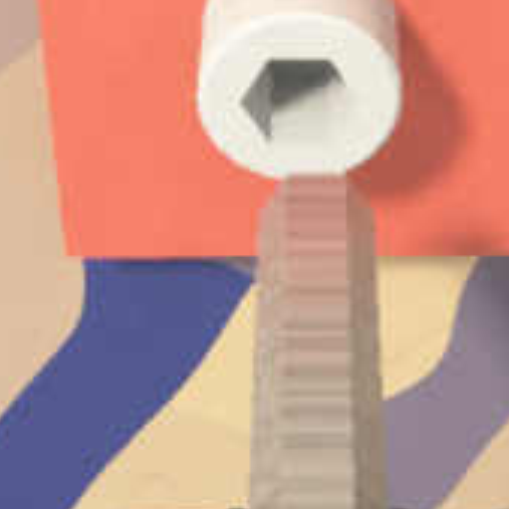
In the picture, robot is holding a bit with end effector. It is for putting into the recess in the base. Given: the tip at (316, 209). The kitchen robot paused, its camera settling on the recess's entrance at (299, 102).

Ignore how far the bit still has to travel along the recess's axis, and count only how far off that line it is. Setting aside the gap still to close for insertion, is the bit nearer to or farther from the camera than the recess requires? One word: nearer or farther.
farther
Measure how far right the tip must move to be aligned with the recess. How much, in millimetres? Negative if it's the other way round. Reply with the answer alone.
-1.2
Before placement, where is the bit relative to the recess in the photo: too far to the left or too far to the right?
It's too far to the right.
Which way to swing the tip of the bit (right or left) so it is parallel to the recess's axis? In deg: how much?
0°
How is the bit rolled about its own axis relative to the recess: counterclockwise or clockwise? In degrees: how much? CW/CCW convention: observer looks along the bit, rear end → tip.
0°
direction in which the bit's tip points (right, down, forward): [0.01, -0.60, 0.80]
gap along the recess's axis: 9.6 mm
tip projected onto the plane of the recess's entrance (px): (316, 128)
